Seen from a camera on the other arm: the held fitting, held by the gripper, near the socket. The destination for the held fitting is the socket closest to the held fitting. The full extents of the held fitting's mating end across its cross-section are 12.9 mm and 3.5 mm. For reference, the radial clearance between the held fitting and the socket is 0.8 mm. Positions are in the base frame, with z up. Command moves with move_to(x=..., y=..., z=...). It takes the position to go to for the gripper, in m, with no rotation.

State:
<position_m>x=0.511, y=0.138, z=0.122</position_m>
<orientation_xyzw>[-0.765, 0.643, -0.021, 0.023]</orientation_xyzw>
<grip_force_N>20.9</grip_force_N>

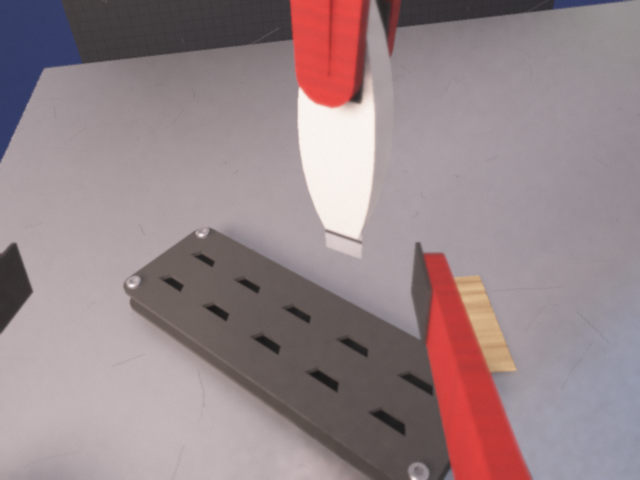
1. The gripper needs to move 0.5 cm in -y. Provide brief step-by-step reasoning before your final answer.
Now at x=0.511, y=0.138, z=0.122
Move by x=0.000, y=-0.005, z=0.000
x: 0.511 + 0.000 = 0.511
y: 0.138 - 0.005 = 0.133
z: 0.122 + 0.000 = 0.122
So: move_to(x=0.511, y=0.133, z=0.122)
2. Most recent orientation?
[-0.765, 0.643, -0.021, 0.023]
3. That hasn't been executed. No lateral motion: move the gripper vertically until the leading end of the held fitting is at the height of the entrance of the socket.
move_to(x=0.511, y=0.138, z=0.072)
